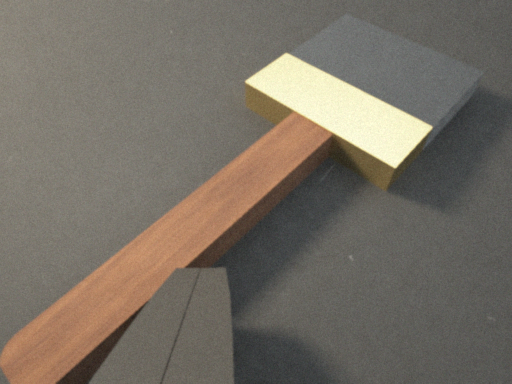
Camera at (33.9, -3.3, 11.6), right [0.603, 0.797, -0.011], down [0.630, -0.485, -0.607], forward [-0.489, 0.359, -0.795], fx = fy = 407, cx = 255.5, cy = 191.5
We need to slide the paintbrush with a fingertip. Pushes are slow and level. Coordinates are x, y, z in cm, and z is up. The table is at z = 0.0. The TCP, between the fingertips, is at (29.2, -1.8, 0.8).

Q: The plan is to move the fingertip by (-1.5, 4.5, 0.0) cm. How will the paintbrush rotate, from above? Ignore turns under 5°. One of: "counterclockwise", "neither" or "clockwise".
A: neither
